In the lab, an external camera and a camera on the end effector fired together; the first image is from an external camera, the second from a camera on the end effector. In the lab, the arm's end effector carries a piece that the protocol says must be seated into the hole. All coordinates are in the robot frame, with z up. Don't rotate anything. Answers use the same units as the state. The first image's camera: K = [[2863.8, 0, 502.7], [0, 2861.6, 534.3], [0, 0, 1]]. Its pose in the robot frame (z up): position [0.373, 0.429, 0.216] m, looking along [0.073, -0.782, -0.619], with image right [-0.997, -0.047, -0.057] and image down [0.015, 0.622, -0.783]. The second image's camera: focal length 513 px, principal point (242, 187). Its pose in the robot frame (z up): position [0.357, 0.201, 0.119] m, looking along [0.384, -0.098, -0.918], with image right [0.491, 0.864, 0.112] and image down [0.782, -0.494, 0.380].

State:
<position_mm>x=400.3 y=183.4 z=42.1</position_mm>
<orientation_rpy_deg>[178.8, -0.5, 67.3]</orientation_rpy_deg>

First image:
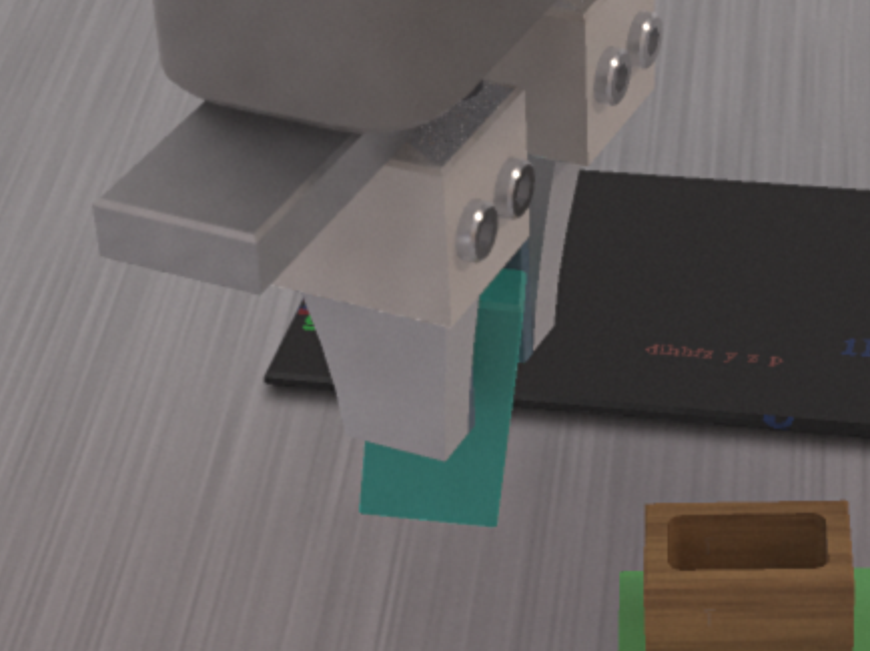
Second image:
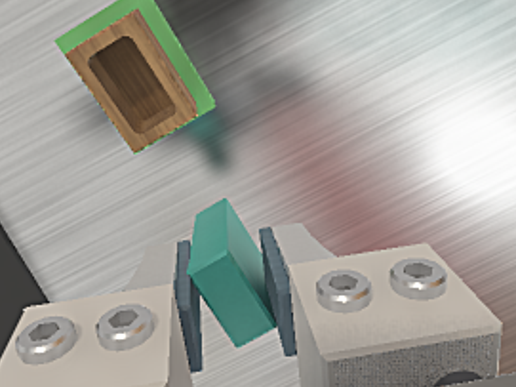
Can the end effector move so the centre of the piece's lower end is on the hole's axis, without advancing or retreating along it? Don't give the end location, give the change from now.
x=-34.5 y=-0.7 z=0.0

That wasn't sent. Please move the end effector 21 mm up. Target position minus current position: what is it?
x=0.0 y=0.0 z=21.0
